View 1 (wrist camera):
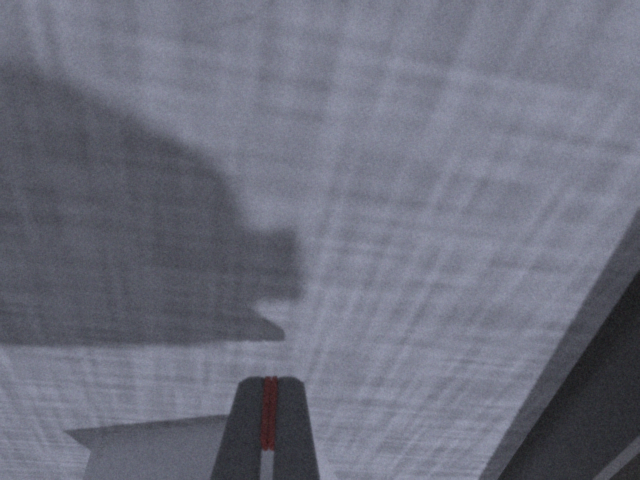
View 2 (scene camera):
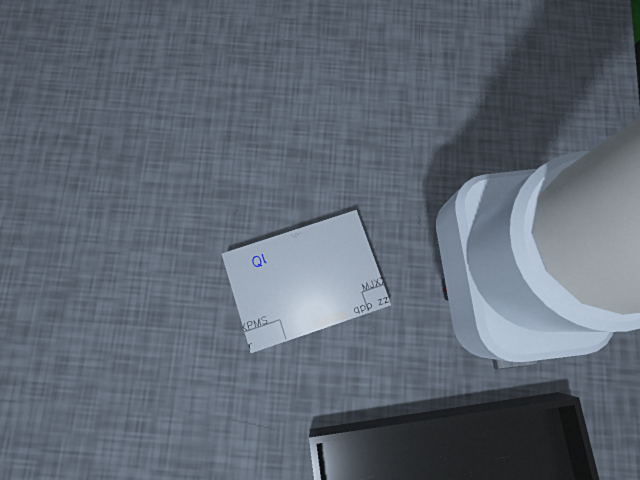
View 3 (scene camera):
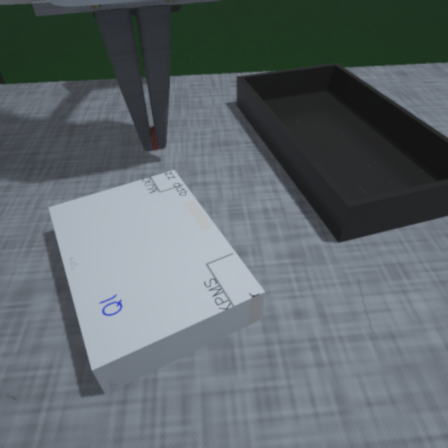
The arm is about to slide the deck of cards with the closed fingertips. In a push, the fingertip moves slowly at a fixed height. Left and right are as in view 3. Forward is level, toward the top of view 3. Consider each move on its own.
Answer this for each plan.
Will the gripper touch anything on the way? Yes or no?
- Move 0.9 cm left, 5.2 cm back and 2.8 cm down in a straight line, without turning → Yes
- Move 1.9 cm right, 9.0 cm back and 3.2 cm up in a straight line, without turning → No
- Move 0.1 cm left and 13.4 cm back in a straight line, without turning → Yes
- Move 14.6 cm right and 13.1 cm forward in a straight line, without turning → Yes
